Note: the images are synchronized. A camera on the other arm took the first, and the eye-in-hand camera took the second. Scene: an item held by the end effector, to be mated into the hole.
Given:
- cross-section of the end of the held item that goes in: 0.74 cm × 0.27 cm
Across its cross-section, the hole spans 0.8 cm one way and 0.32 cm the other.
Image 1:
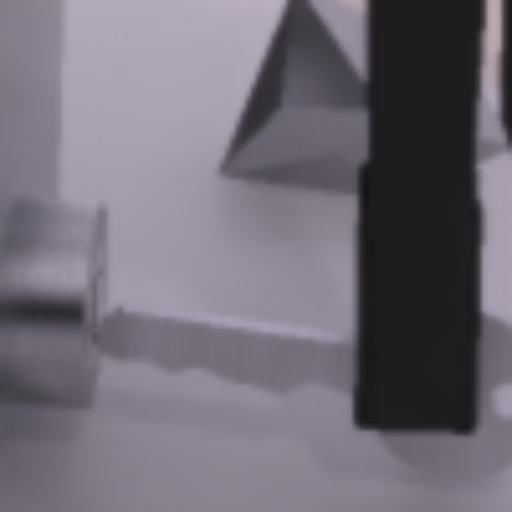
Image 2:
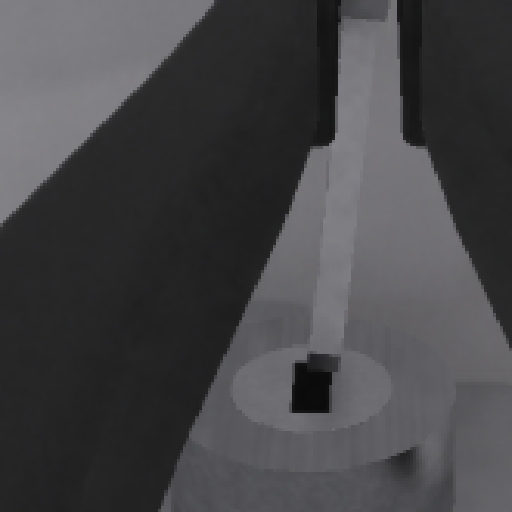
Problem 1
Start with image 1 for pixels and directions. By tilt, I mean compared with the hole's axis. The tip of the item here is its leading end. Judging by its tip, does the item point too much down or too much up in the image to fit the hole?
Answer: up

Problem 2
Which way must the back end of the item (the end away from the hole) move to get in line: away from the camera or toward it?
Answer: Away from the camera

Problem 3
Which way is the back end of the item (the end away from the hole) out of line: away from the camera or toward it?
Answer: Toward it

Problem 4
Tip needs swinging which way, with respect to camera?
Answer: Toward the camera.

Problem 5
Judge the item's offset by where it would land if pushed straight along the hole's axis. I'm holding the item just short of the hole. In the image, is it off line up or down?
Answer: down

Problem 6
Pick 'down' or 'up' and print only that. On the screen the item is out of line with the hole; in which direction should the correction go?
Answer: up

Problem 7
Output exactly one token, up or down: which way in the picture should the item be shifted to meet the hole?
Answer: up
